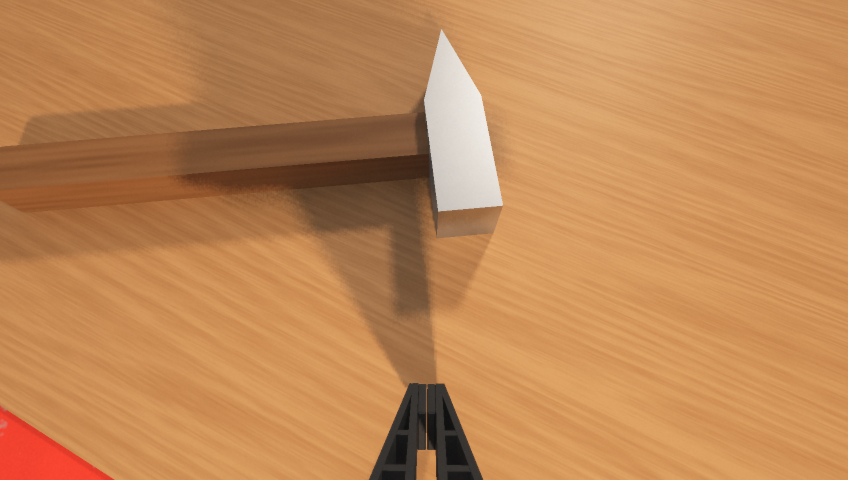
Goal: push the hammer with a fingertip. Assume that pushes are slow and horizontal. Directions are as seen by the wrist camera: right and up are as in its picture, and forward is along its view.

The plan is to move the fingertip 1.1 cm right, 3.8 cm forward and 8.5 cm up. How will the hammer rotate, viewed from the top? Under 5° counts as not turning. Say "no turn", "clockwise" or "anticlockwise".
anticlockwise
